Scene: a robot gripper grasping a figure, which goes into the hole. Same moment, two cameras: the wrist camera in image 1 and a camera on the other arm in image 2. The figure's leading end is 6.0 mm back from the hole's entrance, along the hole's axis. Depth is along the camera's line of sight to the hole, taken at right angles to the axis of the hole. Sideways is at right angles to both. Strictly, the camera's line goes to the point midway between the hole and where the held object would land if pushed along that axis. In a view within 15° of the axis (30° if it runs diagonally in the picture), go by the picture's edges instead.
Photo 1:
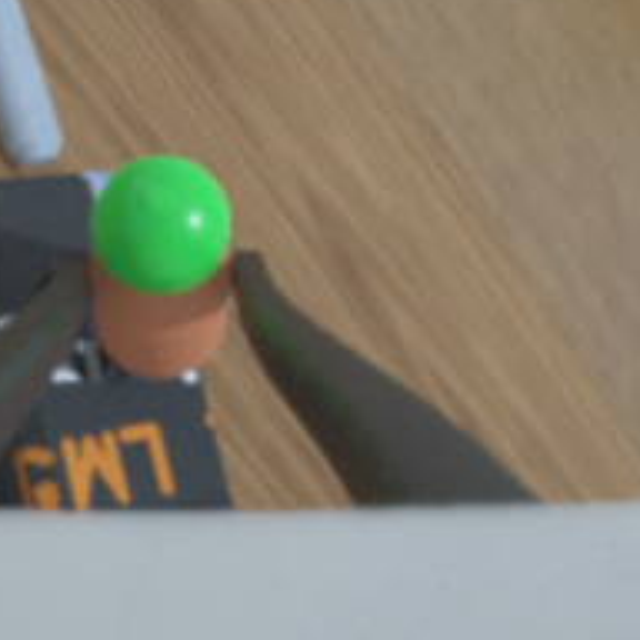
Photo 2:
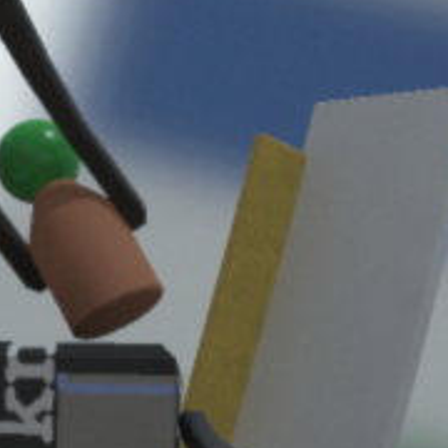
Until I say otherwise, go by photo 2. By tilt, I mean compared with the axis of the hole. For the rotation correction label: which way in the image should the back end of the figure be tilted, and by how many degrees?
Right, 28°
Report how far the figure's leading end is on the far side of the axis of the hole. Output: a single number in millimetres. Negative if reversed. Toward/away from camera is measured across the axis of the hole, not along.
-2.9
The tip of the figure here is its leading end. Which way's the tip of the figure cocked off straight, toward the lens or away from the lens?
Toward
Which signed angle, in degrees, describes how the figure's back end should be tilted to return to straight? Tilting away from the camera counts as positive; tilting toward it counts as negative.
-12°
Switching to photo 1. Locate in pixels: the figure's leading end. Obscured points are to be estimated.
[160, 317]
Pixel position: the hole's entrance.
[93, 317]
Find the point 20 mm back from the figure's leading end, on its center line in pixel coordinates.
[160, 257]
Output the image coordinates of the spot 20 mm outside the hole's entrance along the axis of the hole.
[179, 267]
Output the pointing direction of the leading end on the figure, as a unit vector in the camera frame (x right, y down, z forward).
[0.01, 0.38, 0.92]
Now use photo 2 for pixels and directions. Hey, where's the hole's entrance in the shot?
[84, 356]
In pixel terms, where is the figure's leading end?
[120, 315]
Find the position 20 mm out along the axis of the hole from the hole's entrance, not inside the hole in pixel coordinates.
[88, 227]
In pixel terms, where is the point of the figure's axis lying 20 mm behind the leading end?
[61, 207]
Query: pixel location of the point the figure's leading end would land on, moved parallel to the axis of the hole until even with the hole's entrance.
[119, 355]
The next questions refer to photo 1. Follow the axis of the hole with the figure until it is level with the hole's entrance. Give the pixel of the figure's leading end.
[135, 331]
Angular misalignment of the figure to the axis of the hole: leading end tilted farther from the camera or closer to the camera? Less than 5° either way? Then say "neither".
Farther
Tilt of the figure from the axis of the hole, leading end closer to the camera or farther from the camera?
Farther
